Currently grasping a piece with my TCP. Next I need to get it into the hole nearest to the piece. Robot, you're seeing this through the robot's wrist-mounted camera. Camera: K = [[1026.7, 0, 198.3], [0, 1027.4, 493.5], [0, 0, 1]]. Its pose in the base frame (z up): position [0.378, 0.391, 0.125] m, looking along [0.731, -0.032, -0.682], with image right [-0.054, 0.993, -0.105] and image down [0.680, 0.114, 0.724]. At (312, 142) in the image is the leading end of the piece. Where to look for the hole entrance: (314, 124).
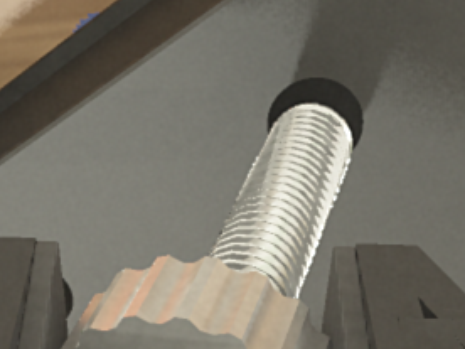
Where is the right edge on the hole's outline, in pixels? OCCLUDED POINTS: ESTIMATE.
(363, 125)
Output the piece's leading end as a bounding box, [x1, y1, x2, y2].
[272, 103, 351, 180]
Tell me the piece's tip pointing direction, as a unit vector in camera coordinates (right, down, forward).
[0.27, -0.67, 0.69]
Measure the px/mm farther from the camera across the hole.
9.6
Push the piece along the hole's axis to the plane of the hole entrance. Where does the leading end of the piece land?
(313, 116)
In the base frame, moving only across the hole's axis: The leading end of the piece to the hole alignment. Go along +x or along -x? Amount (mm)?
+x, 0.8 mm
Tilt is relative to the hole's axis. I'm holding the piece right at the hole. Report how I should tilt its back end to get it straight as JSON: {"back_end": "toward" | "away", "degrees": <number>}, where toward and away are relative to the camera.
{"back_end": "away", "degrees": 3}
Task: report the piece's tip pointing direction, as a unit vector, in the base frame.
[0.03, 0.17, -0.98]
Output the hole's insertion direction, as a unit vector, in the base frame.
[0.00, 0.00, -1.00]
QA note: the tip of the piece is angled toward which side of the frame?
Right
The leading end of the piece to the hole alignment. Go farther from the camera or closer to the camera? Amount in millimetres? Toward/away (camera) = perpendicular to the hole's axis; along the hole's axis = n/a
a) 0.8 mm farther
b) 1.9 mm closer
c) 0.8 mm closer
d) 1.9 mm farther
a
